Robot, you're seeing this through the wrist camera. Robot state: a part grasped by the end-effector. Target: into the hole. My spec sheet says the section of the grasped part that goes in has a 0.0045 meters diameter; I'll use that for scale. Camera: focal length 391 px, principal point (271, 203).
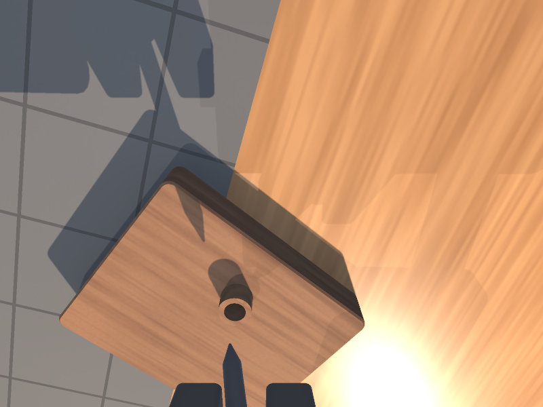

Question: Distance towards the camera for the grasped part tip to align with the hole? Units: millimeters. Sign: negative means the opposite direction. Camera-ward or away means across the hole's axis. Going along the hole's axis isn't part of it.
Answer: 2.2
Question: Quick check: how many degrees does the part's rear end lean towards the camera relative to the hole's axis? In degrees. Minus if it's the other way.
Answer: 2
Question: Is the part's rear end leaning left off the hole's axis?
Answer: no
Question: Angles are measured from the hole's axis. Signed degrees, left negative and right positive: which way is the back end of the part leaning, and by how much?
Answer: +10°
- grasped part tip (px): (229, 344)
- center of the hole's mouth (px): (234, 312)
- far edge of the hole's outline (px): (233, 321)
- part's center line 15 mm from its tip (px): (234, 393)
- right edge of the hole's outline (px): (245, 313)
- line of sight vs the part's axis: 42°
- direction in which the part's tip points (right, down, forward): [-0.17, -0.38, 0.91]
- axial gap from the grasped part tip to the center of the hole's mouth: 9.8 mm
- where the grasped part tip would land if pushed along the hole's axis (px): (233, 318)
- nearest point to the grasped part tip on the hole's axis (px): (231, 337)
